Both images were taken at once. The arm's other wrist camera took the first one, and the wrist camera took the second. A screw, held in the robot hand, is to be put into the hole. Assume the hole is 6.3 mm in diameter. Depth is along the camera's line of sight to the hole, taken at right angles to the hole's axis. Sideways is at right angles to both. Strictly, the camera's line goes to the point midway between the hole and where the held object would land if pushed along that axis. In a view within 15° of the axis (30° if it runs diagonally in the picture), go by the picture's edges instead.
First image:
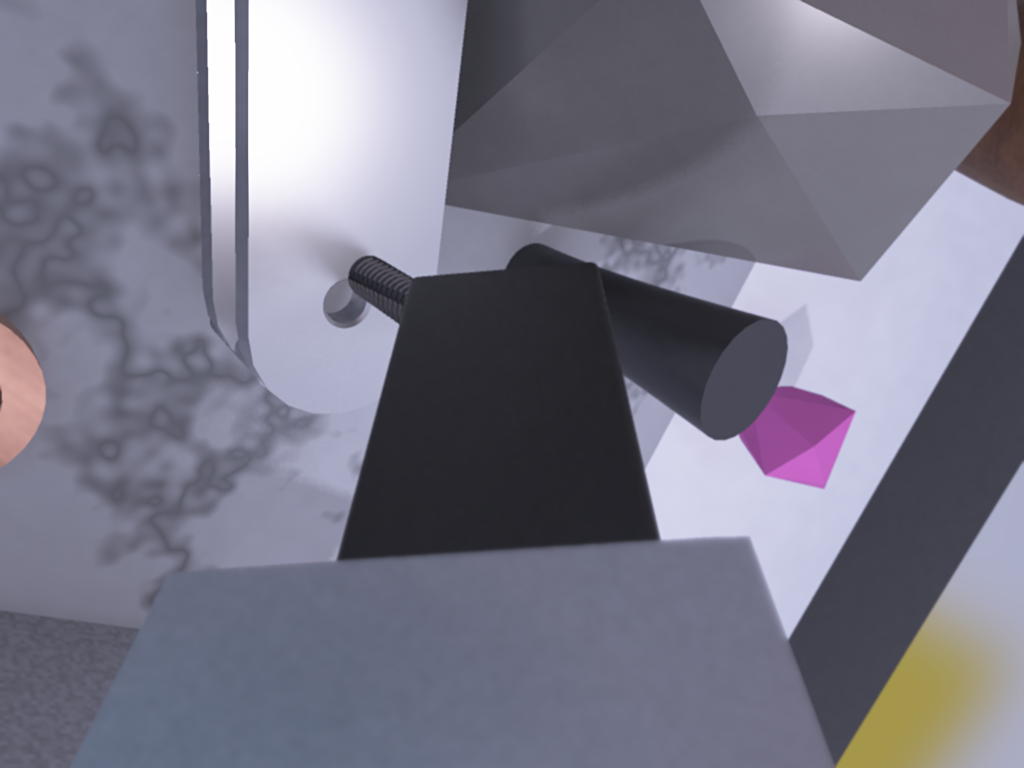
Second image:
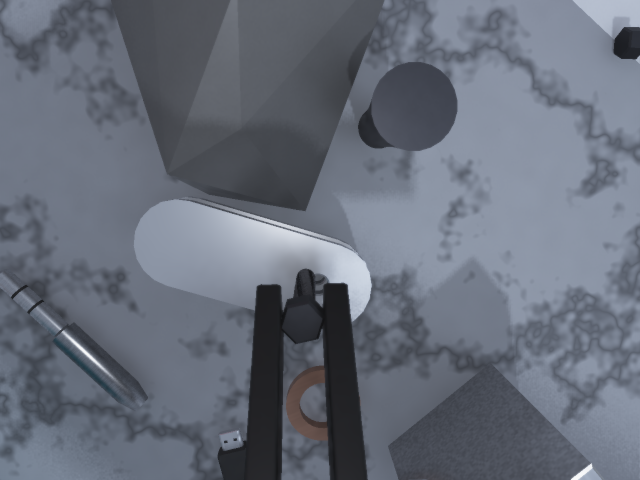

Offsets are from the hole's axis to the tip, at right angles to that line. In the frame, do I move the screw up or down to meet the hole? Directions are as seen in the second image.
down
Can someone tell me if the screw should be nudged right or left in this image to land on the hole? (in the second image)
It should be nudged right.
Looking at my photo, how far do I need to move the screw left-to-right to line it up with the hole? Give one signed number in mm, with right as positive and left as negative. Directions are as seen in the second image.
+4 mm
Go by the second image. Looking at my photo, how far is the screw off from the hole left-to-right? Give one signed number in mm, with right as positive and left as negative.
-4 mm
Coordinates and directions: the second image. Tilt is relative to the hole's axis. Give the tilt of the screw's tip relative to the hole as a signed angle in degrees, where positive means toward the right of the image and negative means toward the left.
+1.8°
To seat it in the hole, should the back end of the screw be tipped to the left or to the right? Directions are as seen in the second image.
right
